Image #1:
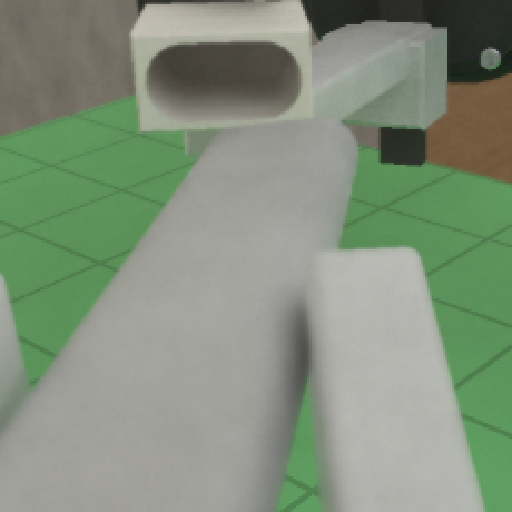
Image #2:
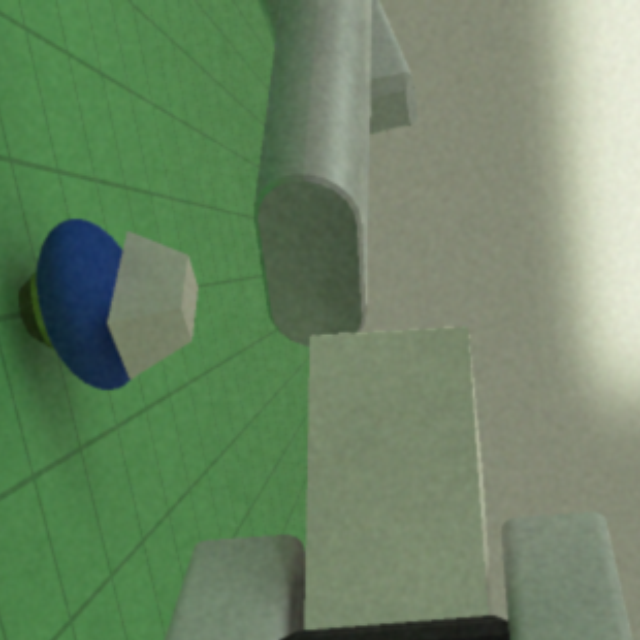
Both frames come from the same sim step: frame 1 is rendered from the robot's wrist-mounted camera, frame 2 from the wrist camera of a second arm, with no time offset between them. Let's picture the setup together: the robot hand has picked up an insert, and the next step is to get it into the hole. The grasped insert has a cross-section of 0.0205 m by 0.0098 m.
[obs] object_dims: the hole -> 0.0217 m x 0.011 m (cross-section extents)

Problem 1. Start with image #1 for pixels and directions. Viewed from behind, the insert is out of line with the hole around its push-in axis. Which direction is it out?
Counterclockwise
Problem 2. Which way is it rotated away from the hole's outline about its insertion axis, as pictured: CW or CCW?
CCW
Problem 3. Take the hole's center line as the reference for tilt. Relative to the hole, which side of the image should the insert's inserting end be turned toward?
Left
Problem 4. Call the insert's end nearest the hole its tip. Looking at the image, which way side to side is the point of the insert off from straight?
Right
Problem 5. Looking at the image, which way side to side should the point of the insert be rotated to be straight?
Left
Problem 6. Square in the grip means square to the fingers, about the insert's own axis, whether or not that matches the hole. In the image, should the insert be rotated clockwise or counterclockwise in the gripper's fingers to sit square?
clockwise
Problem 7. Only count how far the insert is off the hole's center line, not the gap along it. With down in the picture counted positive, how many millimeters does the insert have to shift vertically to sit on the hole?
-7.7 mm
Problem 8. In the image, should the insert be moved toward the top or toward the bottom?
Top
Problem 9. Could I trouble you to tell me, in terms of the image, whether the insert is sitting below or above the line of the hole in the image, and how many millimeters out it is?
Below, 7.7 mm
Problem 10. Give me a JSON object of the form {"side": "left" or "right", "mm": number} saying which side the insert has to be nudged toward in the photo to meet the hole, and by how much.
{"side": "left", "mm": 7.5}
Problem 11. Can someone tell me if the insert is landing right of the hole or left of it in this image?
It's landing right of it.
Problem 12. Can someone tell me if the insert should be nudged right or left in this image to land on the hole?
It should be nudged left.
